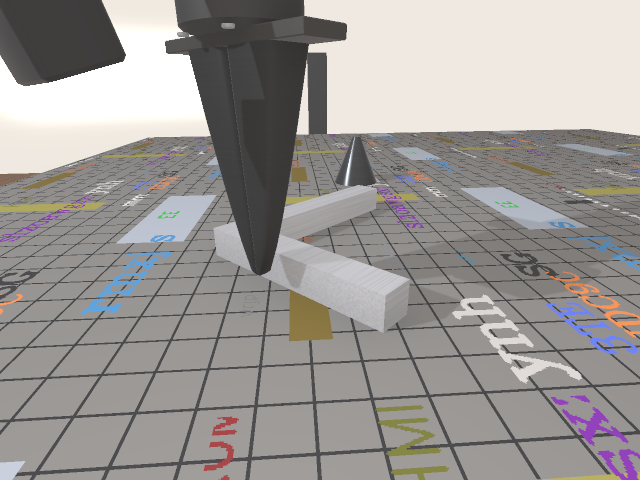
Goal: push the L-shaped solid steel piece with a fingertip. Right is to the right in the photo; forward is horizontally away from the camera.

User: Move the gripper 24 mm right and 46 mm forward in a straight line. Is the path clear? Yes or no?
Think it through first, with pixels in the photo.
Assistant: Path of the gripper's tip: [261, 272] to [306, 242]
Height above the table: 15 mm to 15 mm
After 13 mm, a finger hits the L-shaped solid steel piece at [283, 255].
Answer: No
